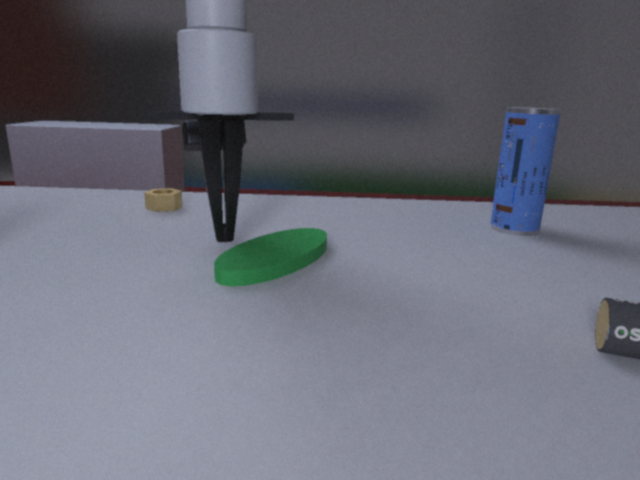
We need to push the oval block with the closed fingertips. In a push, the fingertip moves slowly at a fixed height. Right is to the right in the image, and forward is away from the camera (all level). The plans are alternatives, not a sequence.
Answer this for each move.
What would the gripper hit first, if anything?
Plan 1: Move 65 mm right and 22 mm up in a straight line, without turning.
Nothing
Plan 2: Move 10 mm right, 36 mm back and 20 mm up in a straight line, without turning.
Nothing
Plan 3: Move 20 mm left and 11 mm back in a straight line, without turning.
Nothing
